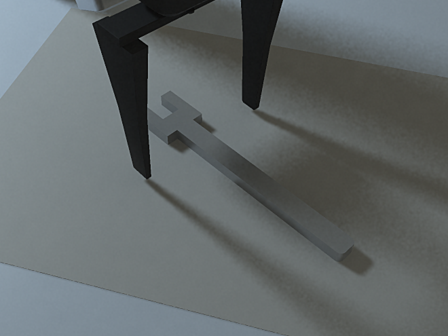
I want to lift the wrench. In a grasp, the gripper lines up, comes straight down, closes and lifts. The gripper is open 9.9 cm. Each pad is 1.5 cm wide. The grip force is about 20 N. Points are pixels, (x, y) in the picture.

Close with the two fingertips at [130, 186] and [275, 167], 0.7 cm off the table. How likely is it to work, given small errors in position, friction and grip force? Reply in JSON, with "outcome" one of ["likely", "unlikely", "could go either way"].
{"outcome": "could go either way"}
